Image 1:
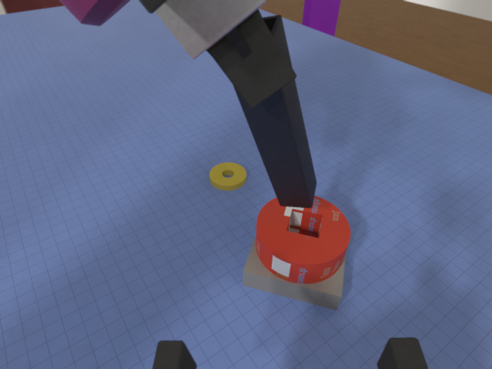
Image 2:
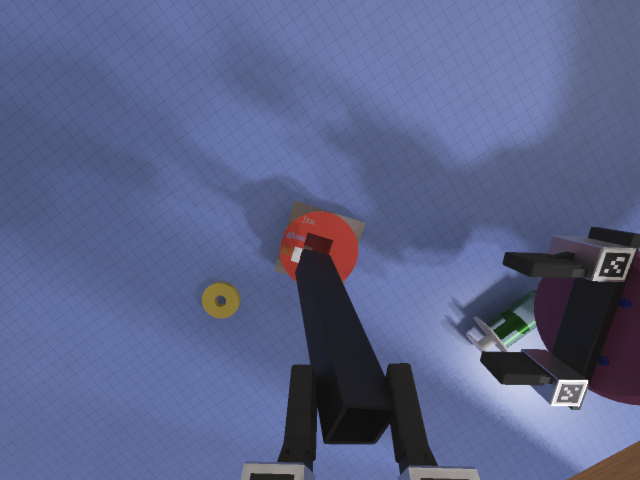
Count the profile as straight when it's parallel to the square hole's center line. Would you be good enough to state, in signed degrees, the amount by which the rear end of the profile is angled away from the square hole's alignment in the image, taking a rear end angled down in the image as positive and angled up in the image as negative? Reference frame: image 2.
+17.4°

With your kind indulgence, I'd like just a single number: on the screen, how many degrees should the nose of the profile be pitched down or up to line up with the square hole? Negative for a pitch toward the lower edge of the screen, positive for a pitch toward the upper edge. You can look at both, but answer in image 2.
-17.4°

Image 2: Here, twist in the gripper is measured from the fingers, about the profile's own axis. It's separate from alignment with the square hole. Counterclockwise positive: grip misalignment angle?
-25.3°

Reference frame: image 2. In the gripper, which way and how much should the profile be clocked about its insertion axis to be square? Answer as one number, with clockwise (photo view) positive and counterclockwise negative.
-25.3°

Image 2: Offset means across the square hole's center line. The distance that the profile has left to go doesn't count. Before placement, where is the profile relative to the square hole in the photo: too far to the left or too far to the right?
It's too far to the left.

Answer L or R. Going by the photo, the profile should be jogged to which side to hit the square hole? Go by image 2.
R

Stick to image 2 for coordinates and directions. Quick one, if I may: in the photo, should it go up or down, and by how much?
Up, 6.9 mm

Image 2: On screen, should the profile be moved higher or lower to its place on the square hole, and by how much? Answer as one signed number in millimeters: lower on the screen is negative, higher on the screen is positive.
+6.9 mm

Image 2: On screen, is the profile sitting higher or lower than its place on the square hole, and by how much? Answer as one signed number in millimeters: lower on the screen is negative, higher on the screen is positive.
-6.9 mm

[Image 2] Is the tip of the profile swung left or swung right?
It's swung left.
